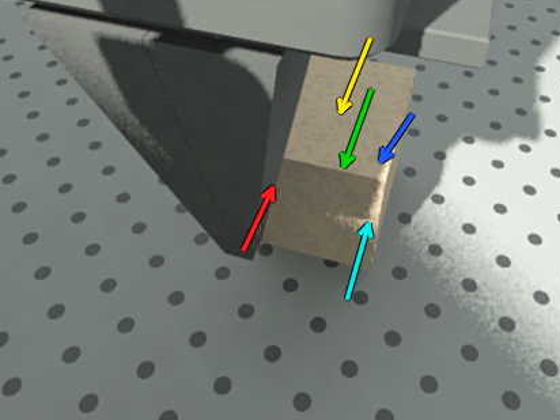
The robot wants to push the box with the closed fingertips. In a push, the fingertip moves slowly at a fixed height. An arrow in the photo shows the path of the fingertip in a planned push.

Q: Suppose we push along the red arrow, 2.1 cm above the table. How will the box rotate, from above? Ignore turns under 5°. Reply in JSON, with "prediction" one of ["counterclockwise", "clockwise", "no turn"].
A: {"prediction": "clockwise"}
